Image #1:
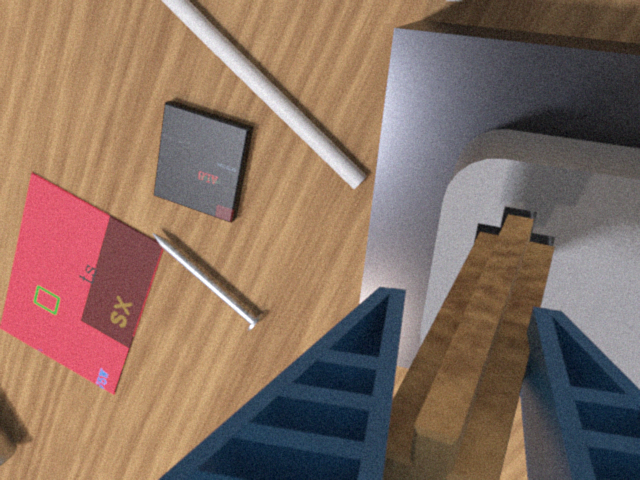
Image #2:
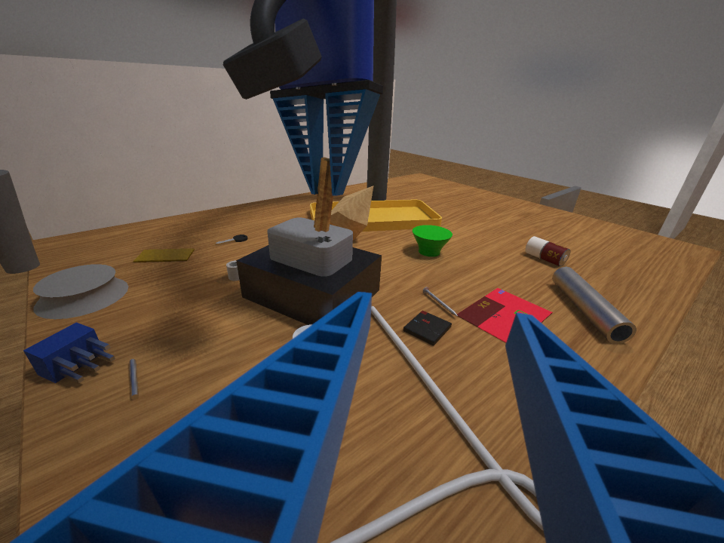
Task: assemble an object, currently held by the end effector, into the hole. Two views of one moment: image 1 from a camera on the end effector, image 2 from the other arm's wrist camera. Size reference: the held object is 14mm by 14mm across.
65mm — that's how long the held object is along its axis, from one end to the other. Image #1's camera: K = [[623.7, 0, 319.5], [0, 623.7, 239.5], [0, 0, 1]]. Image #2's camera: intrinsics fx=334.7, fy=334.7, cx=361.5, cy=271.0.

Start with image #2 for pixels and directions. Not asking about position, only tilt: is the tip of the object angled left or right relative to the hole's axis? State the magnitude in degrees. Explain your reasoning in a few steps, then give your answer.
Tip at [321, 229]
50 mm back along its center line: [327, 176]
If it were straight, that would be at [319, 175]
The difference has a component of 7.6 px right
At about 1.16 px/mm, that's 7.6 / 1.16 = 6.6 mm
Its rear end leans asin(6.6 / 50) = 8° that way, so its tip points left
Answer: 8 degrees left
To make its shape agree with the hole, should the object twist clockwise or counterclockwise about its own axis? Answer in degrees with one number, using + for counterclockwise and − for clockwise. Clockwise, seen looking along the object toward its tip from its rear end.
-2
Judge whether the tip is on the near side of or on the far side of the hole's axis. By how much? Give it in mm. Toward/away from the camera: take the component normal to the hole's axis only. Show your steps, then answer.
Image #2: tip at [321, 229], hole at [323, 239]
Image #1: tip at [515, 248], hole at [512, 244]
Let g be the gap along the axis, d the offset away from image #2's camera, and s the offset to the right in image #2
s ≈ -1.9 mm
In image #2 it looks 9.2 mm out along the axis: 0.92 g + 0.4 d = 9.2
In image #1 it looks 0.9 mm out along the axis: 0.36 g + 0.83 d + 0.42 s = 0.9
Solving: g = 11.2 mm, d = -2.8 mm
Answer: 2.8 mm to the near side
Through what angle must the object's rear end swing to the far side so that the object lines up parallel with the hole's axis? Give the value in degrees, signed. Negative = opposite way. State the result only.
+1
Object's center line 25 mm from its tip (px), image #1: [492, 310]
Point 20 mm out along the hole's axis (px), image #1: [511, 283]
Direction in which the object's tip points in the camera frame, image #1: [0.41, -0.38, 0.83]
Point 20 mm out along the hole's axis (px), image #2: [323, 219]
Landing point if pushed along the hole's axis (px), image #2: [321, 240]
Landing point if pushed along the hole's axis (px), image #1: [515, 229]
